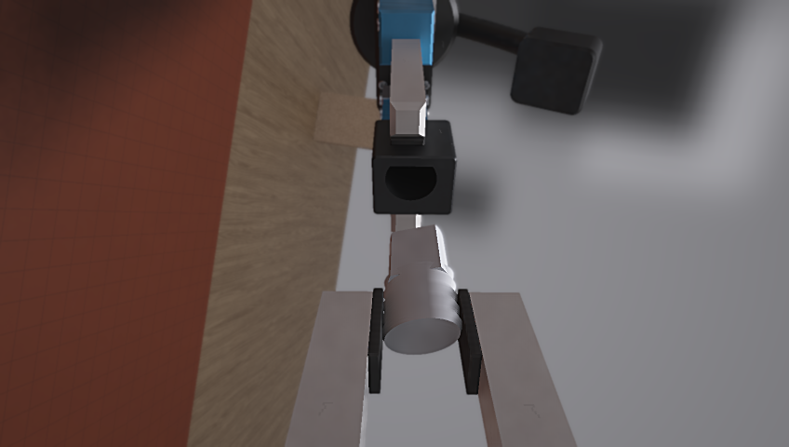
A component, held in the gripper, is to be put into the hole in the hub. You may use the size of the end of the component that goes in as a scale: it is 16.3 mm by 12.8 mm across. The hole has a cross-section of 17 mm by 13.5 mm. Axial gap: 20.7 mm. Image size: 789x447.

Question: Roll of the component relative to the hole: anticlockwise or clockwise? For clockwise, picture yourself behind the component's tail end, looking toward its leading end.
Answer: Anticlockwise
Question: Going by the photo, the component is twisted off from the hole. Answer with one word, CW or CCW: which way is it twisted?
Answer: CCW
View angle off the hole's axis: 33°
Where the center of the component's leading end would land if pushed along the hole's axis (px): (414, 200)
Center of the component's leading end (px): (416, 240)
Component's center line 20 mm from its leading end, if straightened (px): (418, 288)
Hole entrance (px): (411, 179)
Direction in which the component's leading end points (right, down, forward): [0.01, -0.46, 0.89]
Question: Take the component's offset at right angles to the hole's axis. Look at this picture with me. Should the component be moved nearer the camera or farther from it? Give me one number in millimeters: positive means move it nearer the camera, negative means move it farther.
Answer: +8.7 mm
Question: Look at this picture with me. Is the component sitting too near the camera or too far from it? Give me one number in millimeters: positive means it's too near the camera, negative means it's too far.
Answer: -8.7 mm
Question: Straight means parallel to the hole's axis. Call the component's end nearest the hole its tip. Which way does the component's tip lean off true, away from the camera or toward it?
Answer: Away
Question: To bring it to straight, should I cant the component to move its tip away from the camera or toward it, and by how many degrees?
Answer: Tip toward the camera, 11°
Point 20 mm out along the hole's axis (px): (412, 217)
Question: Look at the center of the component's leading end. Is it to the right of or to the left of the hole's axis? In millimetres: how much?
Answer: 1.0 mm right
